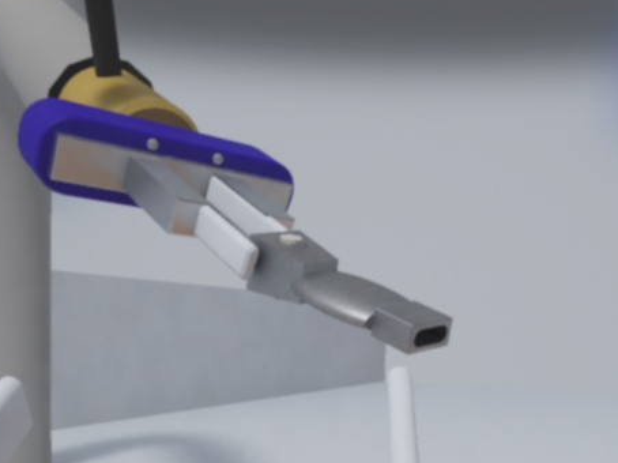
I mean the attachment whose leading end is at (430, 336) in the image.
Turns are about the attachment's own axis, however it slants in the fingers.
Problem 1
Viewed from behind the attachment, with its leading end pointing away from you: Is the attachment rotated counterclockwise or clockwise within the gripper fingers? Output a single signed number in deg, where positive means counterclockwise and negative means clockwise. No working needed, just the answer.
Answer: -10

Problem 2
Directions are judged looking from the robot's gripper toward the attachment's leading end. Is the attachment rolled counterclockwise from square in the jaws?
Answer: No

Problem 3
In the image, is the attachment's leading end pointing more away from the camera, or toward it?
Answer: Toward

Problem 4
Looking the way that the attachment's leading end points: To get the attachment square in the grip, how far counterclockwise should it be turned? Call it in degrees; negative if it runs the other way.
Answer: 10

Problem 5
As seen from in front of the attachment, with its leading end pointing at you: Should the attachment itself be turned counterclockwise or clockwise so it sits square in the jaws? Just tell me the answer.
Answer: Clockwise
